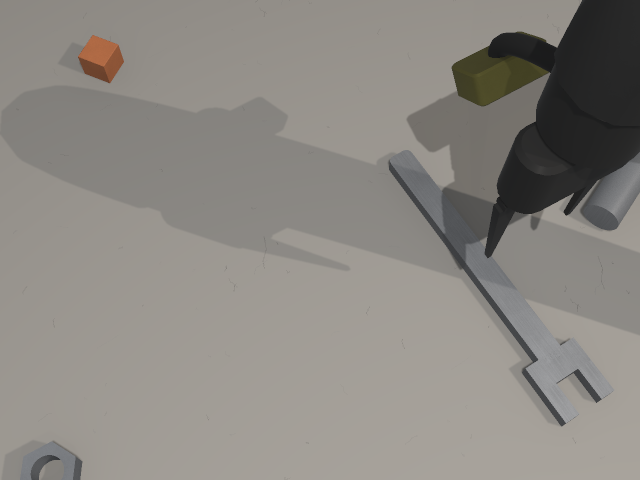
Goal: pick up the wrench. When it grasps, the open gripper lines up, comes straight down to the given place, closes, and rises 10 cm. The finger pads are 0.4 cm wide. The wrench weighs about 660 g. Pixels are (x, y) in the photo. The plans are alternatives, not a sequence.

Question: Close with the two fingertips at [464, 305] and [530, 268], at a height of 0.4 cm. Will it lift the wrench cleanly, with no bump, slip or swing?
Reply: Yes.

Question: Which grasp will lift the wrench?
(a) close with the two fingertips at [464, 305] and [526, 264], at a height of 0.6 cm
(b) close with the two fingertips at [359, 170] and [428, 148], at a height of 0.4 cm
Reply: (a)

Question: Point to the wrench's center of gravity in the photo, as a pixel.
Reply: [495, 286]

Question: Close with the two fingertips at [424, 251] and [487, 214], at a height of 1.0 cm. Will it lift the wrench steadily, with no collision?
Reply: No.

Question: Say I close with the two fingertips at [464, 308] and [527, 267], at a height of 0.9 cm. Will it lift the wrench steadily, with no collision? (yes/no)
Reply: yes

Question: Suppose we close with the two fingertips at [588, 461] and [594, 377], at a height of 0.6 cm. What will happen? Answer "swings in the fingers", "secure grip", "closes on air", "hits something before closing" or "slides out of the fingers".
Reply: hits something before closing
